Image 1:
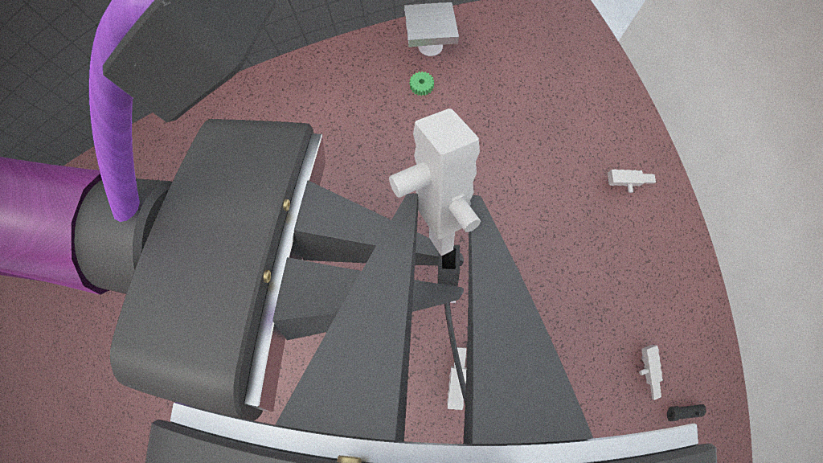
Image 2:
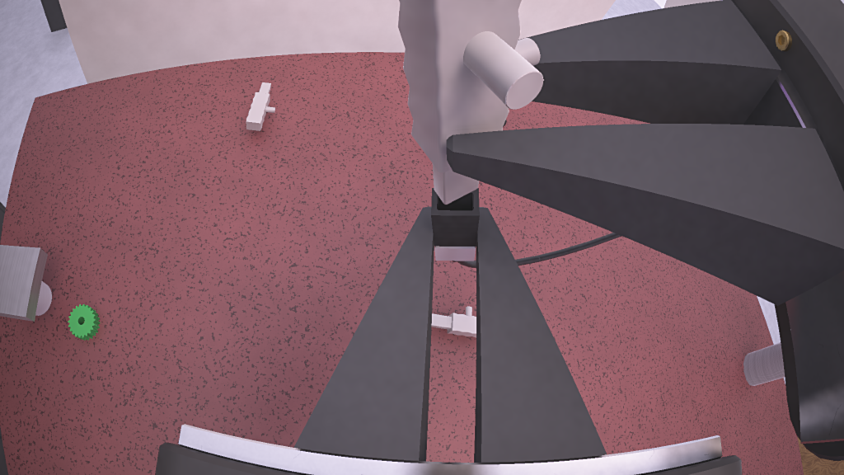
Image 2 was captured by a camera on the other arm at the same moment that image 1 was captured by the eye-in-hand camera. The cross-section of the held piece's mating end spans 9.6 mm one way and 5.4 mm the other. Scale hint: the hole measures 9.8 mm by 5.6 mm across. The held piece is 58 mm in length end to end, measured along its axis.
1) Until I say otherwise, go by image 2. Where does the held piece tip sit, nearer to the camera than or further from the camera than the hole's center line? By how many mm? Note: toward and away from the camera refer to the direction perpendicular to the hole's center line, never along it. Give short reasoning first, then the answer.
Image 2: tip at (456, 188), hole at (455, 201)
Image 1: tip at (440, 243), hole at (449, 258)
Let g be the gap along the axis, d the offset away from image 2's camera, and s the offset to the right in image 2
s ≈ 0.2 mm
In image 2 it looks 3.0 mm out along the axis: 0.51 g + 0.86 d = 3.0
In image 1 it looks -3.5 mm across the axis (right is positive): 1.0 d + 0.05 s = -3.5
Solving: g = 11.8 mm, d = -3.5 mm
=> 3.5 mm nearer
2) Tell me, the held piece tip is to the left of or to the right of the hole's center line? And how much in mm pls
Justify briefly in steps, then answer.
Tip at (456, 188), hole at (455, 201)
Gap along the axis ≈ 11.8 mm
Pushed straight in, it lands at (456, 212)
Its miss has a component of 0.8 px to the right
Scale that way ≈ 3.75 px/mm
Offset = 0.8 / 3.75 = 0.2 mm
=> 0.2 mm right
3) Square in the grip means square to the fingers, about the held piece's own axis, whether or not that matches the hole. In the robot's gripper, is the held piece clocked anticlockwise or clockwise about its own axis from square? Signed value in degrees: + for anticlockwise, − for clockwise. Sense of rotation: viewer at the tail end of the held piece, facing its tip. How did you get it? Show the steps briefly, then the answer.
Across its tip, its midline runs from (439, 197) to (472, 180)
Square in the fingers, that would run from (437, 188) to (475, 189)
So it's rolled about 32° anticlockwise
=> 32
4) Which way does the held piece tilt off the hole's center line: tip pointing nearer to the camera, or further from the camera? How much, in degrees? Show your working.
If it were straight, the held piece would be seen about 32° from end-on
It's seen about 33° from end-on
Its tail end leans 33 - 32 = 1° further from the camera, so its tip points nearer to the camera
=> 1° nearer
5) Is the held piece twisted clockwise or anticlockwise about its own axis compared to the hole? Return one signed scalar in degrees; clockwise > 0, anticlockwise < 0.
-32
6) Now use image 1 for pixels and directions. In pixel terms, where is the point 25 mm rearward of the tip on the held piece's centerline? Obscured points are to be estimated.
(442, 205)
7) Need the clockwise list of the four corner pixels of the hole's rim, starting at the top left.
(442, 247), (456, 247), (455, 269), (441, 268)
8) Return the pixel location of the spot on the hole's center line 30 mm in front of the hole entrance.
(452, 216)
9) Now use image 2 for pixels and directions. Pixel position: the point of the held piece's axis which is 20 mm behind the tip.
(457, 133)
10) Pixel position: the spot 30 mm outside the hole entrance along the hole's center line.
(455, 127)
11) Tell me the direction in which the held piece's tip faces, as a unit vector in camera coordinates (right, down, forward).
[0.06, 0.44, 0.90]
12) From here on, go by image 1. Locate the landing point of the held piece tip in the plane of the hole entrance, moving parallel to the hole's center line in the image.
(440, 258)
